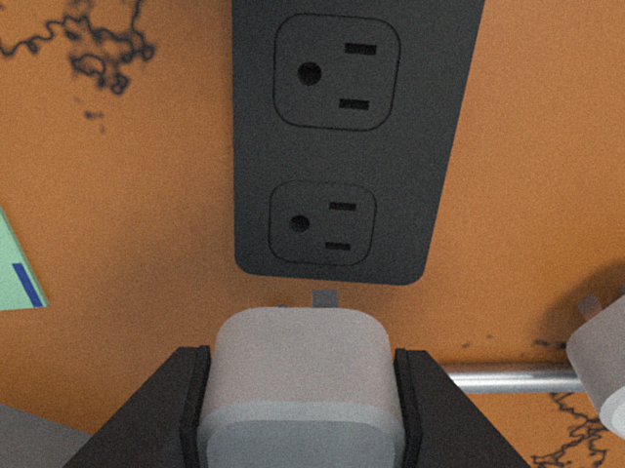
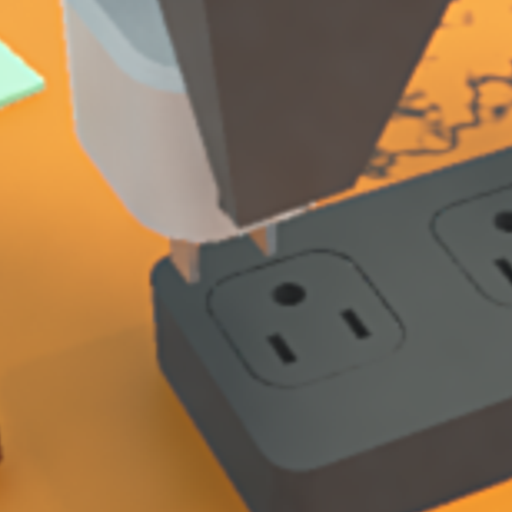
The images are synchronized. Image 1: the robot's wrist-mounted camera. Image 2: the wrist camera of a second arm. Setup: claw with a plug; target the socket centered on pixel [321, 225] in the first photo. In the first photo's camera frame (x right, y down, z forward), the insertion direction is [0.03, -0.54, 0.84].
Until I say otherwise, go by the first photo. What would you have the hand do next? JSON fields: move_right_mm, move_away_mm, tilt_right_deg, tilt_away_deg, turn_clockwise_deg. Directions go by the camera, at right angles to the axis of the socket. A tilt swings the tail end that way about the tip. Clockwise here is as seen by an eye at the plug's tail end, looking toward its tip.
{"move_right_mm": 3.7, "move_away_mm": -14.0, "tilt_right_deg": -2, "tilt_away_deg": 0, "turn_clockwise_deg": 3}
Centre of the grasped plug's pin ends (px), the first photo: (303, 310)
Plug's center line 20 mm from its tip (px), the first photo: (302, 368)
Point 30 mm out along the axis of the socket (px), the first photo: (319, 294)
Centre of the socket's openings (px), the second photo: (304, 316)
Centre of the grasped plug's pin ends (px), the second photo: (208, 237)
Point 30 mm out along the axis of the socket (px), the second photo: (301, 165)
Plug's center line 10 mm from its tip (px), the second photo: (205, 186)
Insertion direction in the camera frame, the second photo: [-0.02, 0.73, 0.69]
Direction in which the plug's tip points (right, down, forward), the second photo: [-0.03, 0.71, 0.70]
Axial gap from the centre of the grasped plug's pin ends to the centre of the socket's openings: 19 mm
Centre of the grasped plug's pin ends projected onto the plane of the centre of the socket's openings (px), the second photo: (214, 331)
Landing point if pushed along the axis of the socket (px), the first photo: (306, 266)
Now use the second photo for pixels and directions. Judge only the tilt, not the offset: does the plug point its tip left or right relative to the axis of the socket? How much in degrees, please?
1° left
